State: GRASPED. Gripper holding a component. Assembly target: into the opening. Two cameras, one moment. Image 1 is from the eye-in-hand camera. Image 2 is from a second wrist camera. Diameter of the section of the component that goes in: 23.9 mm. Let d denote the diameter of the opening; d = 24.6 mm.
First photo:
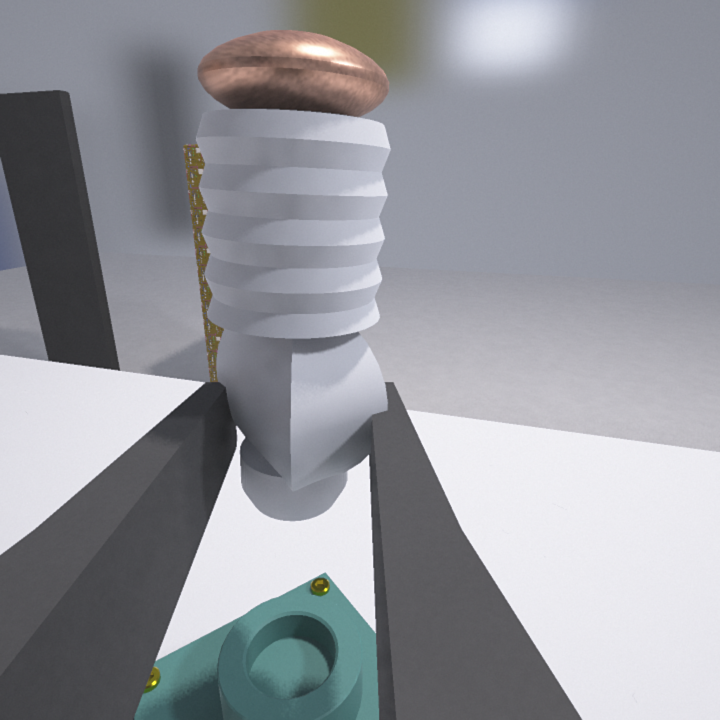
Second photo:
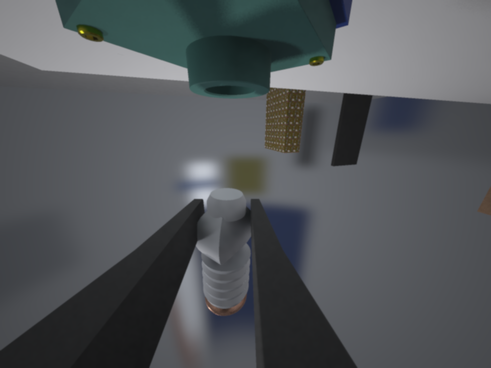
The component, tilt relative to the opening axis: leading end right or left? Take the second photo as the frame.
right
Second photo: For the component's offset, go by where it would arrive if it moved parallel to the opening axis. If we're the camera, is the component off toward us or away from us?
toward us
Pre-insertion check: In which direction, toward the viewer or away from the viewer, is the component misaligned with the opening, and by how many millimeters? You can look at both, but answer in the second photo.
Toward the viewer, 2.5 mm
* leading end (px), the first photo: (294, 492)
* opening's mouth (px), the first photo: (291, 651)
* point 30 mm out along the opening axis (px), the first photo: (285, 565)
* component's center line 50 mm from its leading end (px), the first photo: (295, 277)
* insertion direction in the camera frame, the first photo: [0.00, 0.94, 0.34]
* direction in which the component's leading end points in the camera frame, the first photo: [-0.05, 0.94, 0.34]
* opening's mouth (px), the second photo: (230, 92)
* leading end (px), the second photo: (226, 193)
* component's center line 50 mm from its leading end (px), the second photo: (226, 259)
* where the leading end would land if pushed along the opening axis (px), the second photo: (222, 90)
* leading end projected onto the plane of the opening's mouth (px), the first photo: (303, 661)
